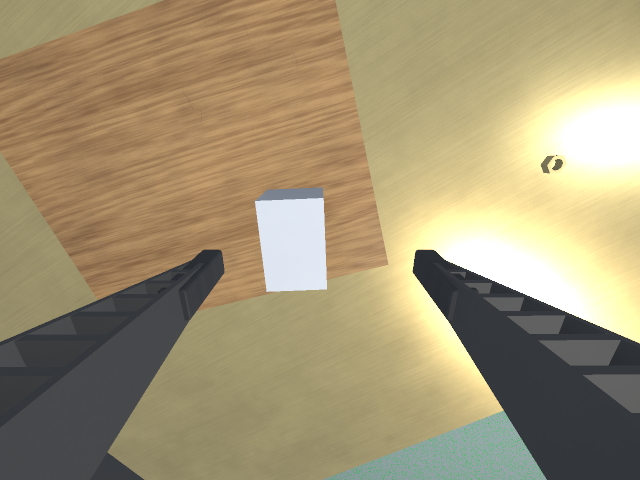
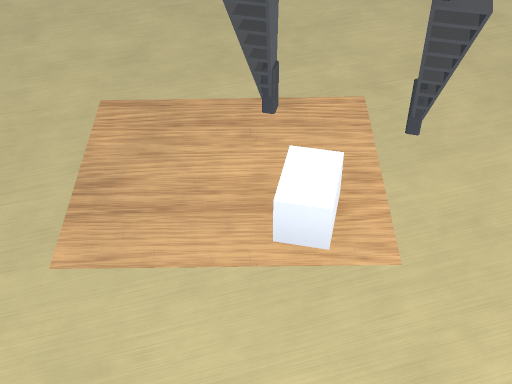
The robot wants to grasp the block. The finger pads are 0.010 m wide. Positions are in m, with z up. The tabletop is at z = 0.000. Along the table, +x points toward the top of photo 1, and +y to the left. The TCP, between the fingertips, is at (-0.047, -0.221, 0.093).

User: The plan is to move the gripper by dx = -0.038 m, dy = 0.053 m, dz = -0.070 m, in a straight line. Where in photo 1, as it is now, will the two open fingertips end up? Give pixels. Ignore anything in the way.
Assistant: (193, 267) and (313, 267)

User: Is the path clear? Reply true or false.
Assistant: false

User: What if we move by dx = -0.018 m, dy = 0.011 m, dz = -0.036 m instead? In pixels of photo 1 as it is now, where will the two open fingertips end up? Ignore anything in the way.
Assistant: (229, 263) and (375, 263)

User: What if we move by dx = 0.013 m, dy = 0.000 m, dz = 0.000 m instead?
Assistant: (220, 237) and (416, 237)

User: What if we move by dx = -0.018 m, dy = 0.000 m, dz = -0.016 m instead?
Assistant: (237, 278) and (400, 277)

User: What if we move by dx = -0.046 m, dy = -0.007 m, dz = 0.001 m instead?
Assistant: (245, 337) and (416, 336)

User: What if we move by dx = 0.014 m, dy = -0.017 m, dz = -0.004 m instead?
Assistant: (257, 233) and (449, 233)

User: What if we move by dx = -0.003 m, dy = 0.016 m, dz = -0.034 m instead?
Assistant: (216, 242) and (369, 242)

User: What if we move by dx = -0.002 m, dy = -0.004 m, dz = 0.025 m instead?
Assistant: (214, 291) and (443, 291)
